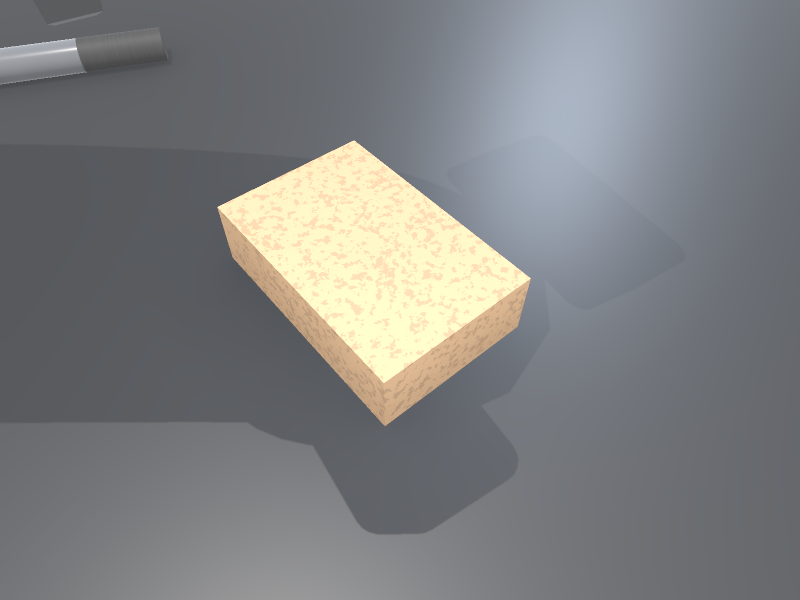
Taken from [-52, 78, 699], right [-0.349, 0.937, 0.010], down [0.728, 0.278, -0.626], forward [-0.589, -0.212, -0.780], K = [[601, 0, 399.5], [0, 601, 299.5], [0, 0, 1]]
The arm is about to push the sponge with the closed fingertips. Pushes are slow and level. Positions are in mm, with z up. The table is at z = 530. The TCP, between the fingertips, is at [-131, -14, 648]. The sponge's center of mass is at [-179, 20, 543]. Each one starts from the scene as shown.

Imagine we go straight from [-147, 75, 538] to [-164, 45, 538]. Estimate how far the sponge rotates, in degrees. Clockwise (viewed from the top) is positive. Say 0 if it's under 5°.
0

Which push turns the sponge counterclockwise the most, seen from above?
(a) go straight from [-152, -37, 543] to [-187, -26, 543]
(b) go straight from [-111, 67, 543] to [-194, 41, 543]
(b)
